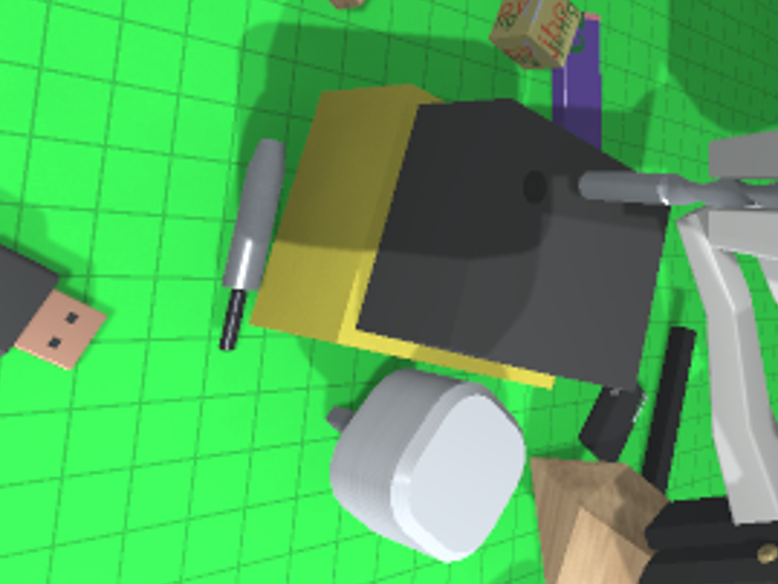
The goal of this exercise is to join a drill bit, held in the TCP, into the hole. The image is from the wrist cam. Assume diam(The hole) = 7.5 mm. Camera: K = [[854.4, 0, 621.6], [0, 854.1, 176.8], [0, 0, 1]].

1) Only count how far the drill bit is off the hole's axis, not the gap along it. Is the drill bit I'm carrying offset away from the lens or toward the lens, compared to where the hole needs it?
It's offset away from the lens.

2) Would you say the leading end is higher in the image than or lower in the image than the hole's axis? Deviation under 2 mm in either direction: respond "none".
none

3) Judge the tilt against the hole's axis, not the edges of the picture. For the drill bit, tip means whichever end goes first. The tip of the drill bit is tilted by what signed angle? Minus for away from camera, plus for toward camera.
-19°

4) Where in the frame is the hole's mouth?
(535, 187)

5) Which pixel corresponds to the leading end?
(589, 185)

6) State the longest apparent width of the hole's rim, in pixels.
34 px

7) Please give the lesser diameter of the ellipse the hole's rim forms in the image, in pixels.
24 px

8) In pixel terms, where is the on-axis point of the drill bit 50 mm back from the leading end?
(750, 192)

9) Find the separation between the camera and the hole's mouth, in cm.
18.5 cm

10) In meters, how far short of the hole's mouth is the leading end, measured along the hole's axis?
0.0128 m

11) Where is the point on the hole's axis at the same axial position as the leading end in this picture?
(580, 188)

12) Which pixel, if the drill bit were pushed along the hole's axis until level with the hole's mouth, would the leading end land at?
(544, 184)
